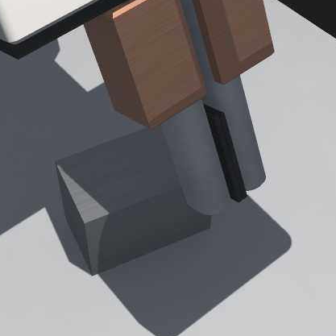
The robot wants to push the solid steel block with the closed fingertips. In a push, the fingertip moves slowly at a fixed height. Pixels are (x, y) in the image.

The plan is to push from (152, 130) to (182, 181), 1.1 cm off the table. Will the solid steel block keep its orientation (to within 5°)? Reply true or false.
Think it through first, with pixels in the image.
In the image, it goes mostly down.
The center of mass is at (136, 196). Projected to the push's height, it's at (136, 209).
The push's line passes right of the center of mass.
Pushing down, right of the center of mass, turns it clockwise.
Answer: false
